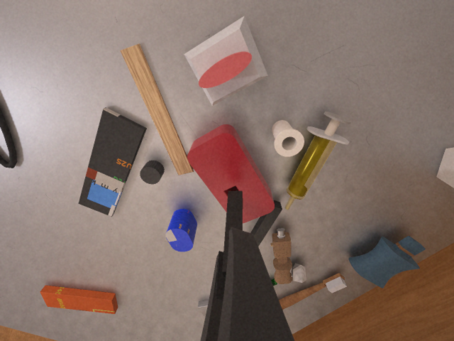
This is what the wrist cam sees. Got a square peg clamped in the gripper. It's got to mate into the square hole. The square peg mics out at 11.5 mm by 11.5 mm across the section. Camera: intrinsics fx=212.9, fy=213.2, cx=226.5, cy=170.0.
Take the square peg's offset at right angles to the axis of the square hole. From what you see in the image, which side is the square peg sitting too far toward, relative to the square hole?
The right
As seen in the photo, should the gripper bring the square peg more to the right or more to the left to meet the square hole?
It should bring it more to the left.
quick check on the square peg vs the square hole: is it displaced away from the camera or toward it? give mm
toward the camera, 9 mm
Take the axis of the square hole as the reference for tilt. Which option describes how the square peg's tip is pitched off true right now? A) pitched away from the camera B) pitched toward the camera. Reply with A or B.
B
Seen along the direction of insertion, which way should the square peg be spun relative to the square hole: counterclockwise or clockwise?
It should be spun counterclockwise.
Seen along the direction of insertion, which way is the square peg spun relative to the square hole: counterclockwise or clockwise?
It's spun clockwise.
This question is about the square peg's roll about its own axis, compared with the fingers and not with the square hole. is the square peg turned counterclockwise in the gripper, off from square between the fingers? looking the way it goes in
yes
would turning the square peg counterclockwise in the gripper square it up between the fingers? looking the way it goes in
no
